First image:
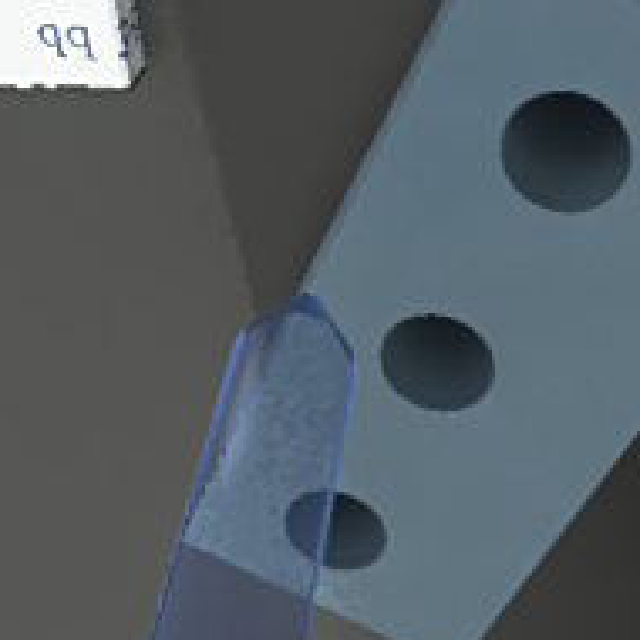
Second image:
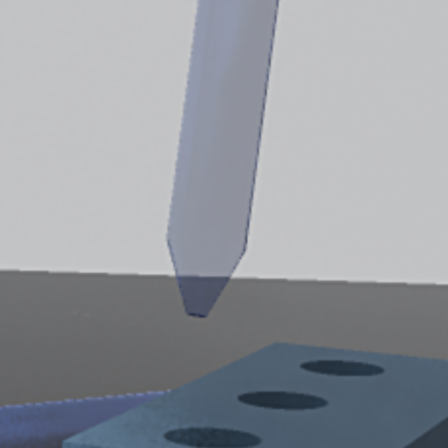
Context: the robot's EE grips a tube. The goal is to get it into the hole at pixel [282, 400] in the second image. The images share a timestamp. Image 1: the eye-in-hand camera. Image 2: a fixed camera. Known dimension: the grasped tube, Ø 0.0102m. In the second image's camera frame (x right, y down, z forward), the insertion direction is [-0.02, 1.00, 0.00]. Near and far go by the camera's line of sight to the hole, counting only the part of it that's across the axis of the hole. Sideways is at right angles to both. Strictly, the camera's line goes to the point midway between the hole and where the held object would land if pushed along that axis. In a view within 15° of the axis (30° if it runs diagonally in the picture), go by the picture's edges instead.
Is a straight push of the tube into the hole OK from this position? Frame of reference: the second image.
No. Swing the tube's tail end 7 deg to the left and 2 deg toward the viewer, pivoting on its tip. Move the tube 11 mm to the right and 9 mm toward the viewer. Then guide it straight in.
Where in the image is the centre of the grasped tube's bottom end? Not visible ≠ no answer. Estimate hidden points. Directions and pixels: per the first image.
[308, 306]
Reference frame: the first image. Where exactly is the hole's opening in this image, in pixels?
[437, 364]
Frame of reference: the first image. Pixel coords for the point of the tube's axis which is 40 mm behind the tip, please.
[233, 622]
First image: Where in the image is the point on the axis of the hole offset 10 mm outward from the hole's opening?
[416, 427]
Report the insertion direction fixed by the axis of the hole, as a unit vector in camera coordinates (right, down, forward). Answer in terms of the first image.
[0.15, -0.68, 0.71]
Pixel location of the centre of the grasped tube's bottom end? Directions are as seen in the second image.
[196, 315]
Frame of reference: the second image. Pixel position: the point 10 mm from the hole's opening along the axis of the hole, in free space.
[283, 319]
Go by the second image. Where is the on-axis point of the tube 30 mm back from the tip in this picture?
[227, 84]
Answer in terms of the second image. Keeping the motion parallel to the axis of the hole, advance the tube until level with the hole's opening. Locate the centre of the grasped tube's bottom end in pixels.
[195, 381]
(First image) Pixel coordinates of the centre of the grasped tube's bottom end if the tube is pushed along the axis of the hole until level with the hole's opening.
[331, 254]
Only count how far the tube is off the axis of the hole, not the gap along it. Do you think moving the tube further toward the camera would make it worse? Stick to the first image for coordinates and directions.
Yes
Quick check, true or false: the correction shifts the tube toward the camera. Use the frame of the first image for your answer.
False
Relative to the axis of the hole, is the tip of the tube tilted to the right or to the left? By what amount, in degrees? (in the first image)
Left, 6 deg
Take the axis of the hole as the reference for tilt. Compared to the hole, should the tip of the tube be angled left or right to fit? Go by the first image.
Right.
